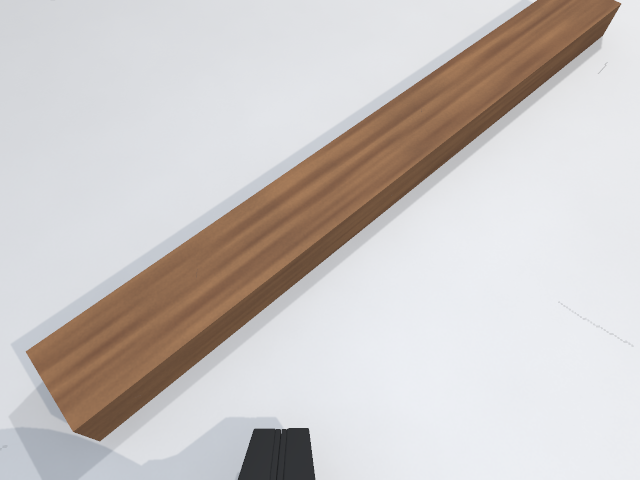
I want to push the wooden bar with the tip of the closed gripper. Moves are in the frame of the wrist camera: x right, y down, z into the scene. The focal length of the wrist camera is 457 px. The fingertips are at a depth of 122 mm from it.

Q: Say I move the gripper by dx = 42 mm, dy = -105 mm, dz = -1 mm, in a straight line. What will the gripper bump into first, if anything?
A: Nothing
